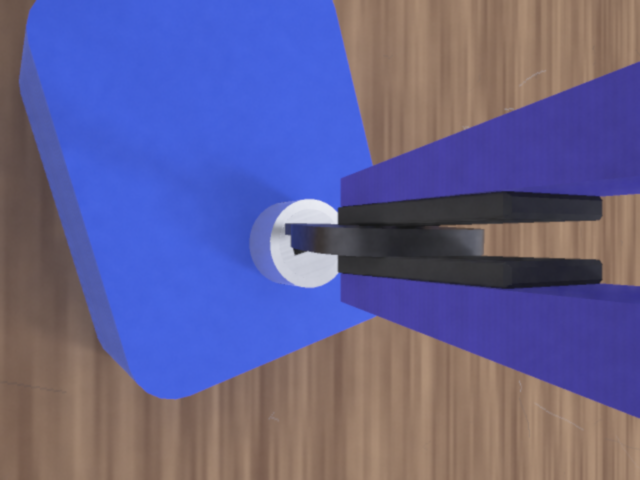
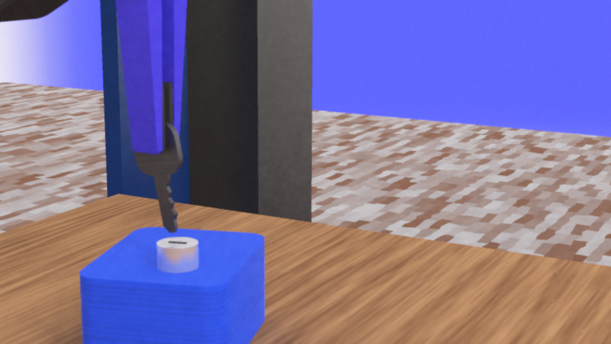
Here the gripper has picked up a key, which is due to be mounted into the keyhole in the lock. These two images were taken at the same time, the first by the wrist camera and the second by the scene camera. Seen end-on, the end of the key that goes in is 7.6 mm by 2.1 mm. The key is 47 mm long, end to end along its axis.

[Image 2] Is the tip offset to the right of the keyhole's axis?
No

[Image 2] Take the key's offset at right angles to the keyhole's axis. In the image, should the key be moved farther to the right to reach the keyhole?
Yes

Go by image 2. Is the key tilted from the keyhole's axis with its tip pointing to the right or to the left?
Right

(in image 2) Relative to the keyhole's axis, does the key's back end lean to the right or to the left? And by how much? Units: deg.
Left, 9°

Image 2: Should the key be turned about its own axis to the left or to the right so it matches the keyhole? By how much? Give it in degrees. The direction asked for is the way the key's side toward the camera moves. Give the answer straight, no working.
Right, 16°

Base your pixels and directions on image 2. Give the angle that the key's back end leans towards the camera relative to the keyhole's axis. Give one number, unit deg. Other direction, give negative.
-3

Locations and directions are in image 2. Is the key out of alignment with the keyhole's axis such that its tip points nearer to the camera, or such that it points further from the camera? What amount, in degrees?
Nearer, 3°

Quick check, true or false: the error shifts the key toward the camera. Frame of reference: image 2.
False

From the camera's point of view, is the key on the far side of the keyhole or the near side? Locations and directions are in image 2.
The far side
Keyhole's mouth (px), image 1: [310, 243]
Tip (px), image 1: [299, 228]
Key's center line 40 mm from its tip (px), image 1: [396, 239]
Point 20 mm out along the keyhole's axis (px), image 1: [366, 244]
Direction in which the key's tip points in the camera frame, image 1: [-0.33, -0.05, 0.94]
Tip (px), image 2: [173, 232]
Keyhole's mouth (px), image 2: [177, 242]
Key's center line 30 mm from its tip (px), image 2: [159, 163]
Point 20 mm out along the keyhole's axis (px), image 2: [176, 196]
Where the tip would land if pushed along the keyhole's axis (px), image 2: [173, 239]
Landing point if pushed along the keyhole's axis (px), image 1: [292, 228]
